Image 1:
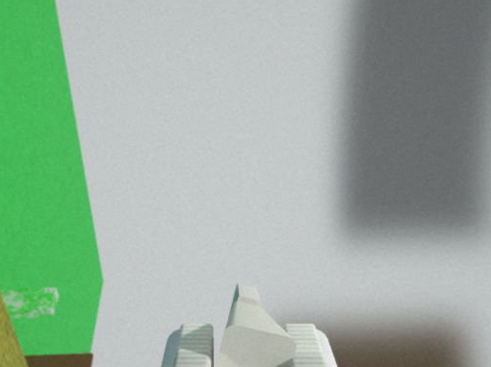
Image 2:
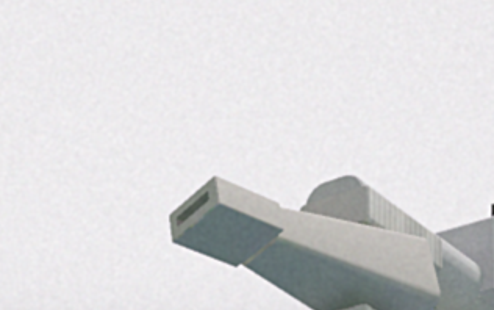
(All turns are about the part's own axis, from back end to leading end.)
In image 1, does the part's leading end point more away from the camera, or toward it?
Away
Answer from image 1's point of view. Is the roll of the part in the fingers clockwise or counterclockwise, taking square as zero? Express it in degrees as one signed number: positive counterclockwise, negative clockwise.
-13
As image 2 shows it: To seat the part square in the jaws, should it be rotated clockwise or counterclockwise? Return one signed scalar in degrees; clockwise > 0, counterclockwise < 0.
13
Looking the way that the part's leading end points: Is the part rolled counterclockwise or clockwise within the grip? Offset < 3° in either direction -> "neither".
Clockwise
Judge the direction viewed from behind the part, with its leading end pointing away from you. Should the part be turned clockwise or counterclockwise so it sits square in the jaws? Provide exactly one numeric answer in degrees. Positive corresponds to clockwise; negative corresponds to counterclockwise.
-13
